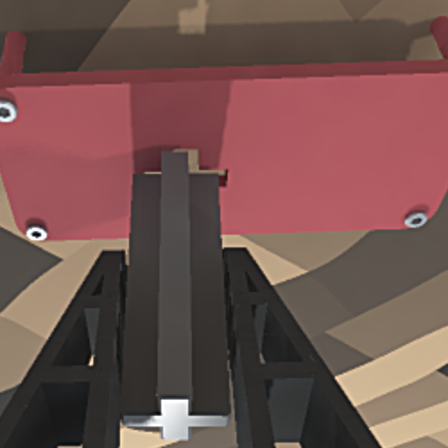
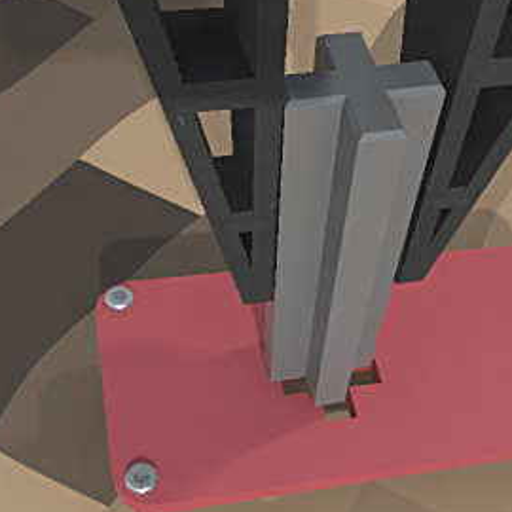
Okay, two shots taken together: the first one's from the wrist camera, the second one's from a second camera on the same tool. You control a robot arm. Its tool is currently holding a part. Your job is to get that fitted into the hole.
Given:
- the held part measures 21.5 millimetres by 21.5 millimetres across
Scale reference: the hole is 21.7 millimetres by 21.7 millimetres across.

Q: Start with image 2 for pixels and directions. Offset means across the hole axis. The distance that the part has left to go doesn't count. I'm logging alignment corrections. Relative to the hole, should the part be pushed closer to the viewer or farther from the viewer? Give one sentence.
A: It should be pushed closer to the viewer.
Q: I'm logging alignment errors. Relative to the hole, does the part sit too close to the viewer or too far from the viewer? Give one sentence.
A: It sits too far from the viewer.
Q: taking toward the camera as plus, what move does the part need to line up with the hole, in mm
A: +1 mm
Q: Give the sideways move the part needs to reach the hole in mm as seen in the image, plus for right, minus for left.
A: +4 mm
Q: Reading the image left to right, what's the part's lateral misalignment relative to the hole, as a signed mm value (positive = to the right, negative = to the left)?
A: -4 mm
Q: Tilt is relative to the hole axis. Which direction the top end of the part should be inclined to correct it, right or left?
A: It should be inclined to the right.
